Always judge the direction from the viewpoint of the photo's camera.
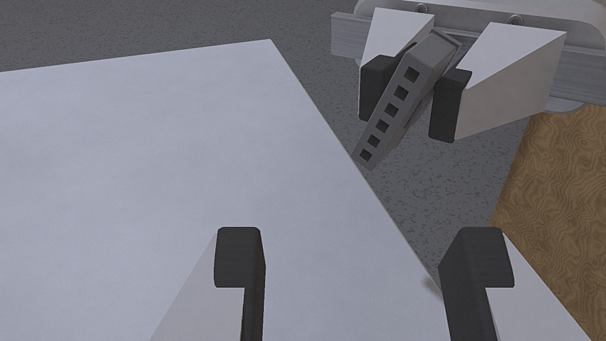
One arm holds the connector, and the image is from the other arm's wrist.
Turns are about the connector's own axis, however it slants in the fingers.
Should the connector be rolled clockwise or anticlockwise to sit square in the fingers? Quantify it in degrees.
23 degrees anticlockwise
